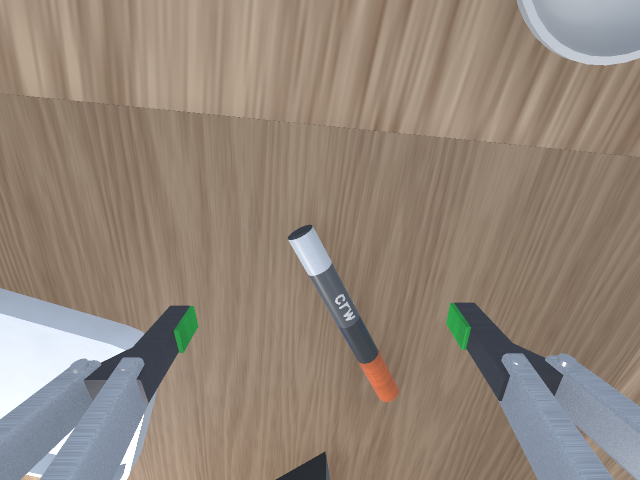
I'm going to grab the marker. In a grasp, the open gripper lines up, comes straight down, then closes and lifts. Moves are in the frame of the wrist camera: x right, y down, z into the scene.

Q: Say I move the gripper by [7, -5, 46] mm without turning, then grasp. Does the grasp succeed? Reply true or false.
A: false
